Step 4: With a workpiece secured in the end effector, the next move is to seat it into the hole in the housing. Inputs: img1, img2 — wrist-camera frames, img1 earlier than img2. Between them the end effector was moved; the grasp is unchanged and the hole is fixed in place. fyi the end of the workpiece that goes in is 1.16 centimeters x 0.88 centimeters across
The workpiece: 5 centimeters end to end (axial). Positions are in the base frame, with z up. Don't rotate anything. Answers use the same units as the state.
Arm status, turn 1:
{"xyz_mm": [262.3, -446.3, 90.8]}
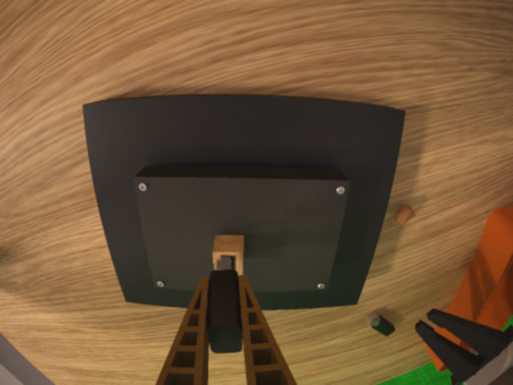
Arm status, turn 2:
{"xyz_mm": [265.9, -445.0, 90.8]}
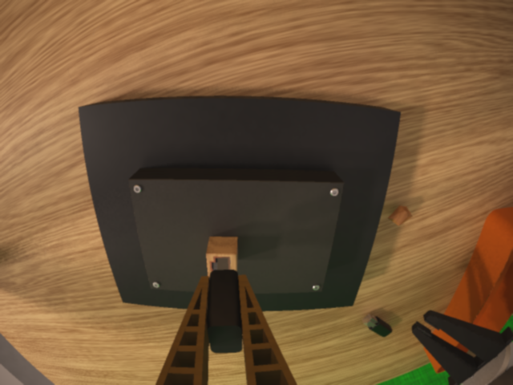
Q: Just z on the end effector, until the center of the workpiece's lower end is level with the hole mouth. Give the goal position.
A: [265.9, -445.0, 83.5]
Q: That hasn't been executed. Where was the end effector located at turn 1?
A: [262.3, -446.3, 90.8]
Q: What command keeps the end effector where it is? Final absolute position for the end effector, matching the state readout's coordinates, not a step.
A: [265.9, -445.0, 90.8]
